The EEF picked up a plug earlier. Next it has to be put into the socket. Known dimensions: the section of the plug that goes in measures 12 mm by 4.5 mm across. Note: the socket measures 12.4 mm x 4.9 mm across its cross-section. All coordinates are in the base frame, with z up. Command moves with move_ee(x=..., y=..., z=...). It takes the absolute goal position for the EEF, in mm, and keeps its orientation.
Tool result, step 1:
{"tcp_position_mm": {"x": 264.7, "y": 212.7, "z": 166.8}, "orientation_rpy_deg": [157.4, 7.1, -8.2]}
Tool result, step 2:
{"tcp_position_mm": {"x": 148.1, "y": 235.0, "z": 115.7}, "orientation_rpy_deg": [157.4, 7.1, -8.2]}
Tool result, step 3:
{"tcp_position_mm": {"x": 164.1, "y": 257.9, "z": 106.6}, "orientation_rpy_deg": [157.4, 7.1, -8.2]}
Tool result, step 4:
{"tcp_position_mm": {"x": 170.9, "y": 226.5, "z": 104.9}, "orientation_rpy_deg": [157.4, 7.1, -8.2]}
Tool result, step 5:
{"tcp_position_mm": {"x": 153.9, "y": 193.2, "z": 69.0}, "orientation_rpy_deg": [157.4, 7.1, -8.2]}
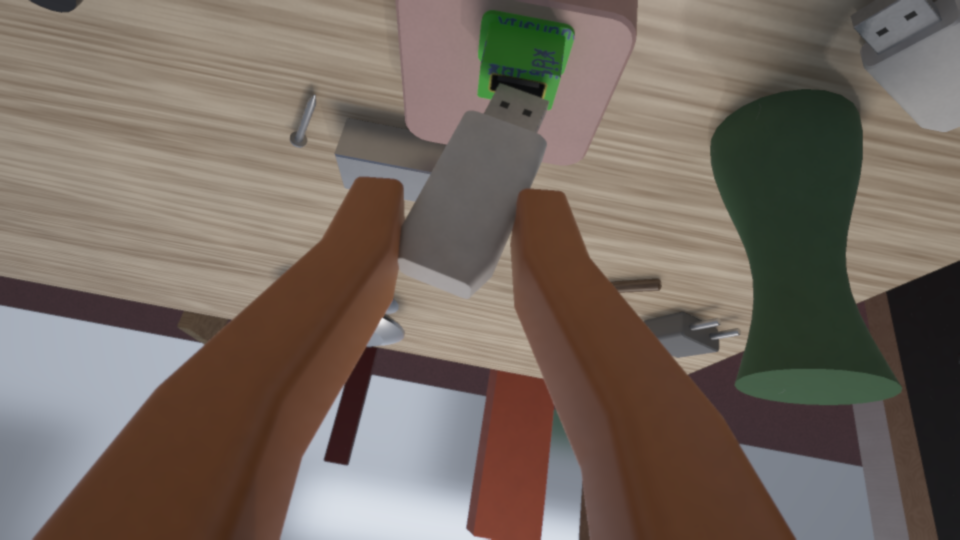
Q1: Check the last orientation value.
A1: [157.4, 7.1, -8.2]

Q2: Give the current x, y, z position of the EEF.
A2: {"x": 153.9, "y": 193.2, "z": 69.0}

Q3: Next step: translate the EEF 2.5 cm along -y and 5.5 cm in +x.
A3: move_ee(x=208.9, y=168.2, z=69.0)

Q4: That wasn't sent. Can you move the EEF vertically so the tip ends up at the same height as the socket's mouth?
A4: move_ee(x=153.9, y=193.2, z=65.8)
